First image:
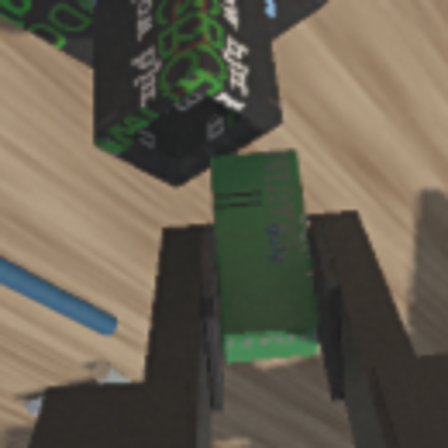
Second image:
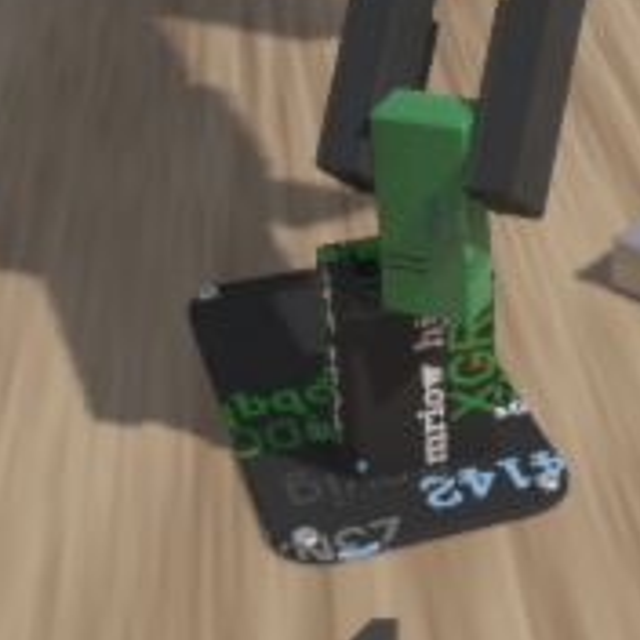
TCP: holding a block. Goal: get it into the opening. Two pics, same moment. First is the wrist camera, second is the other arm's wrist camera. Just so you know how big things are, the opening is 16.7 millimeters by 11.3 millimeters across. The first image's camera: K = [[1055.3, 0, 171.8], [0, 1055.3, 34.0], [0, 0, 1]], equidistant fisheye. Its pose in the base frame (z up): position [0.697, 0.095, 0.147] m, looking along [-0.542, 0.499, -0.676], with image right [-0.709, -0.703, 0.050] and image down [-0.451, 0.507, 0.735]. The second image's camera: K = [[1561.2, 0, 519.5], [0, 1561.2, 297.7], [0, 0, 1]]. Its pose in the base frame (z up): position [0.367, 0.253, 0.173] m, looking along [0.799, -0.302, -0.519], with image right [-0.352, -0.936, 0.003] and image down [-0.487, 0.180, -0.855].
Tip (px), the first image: (254, 166)
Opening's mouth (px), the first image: (187, 133)
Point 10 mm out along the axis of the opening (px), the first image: (191, 181)
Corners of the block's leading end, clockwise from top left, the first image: (212, 155), (294, 148), (294, 176), (215, 183)
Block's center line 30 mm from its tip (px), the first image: (268, 318)
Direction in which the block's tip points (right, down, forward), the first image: [-0.03, -0.75, 0.66]
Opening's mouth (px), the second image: (403, 261)
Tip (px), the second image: (438, 303)
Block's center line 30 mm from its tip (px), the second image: (429, 137)
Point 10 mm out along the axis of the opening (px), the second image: (401, 210)
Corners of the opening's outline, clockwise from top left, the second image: (348, 254), (440, 238), (460, 268), (365, 286)
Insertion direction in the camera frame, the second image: [0.00, 0.85, 0.52]
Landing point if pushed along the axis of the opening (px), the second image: (438, 305)
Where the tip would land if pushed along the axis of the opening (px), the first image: (254, 164)
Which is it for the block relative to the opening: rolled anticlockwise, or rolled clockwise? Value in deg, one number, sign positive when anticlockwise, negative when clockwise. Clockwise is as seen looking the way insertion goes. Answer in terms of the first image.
-40
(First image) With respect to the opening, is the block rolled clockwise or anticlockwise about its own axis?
Clockwise
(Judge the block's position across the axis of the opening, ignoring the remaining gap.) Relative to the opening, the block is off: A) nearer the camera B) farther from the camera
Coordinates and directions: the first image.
B
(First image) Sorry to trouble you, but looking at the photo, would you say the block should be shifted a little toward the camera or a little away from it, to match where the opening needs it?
toward
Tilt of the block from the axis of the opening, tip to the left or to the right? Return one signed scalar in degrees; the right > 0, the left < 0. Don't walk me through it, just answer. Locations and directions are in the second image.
1
